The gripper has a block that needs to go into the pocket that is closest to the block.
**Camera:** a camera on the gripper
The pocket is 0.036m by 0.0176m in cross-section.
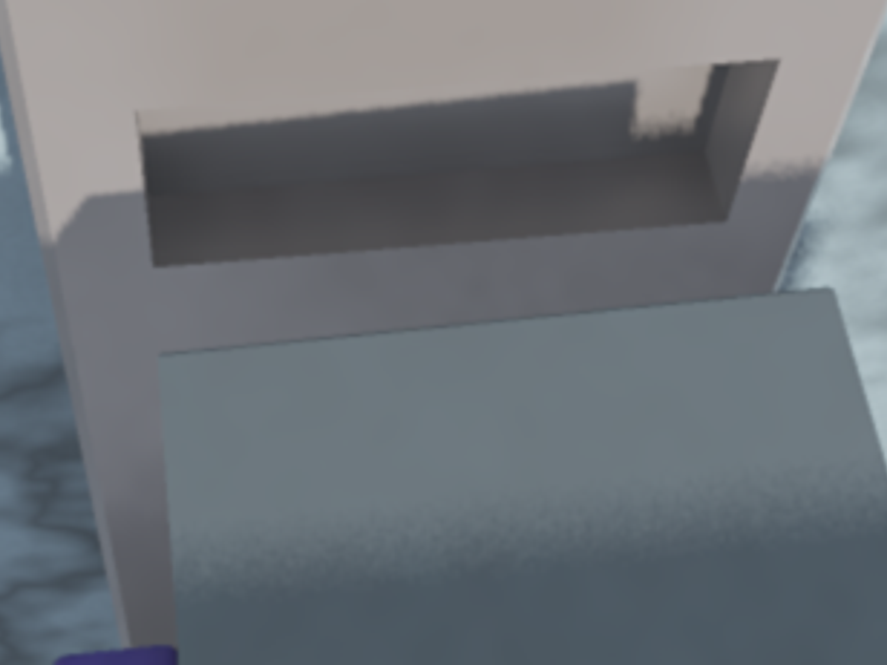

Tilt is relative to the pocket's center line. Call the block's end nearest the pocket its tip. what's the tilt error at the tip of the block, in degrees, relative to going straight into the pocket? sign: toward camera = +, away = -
+8°
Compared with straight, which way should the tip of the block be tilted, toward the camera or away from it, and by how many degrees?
Away from the camera, 8°
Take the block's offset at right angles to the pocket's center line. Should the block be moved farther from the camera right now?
No
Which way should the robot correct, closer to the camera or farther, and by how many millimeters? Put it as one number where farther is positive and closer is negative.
-1 mm
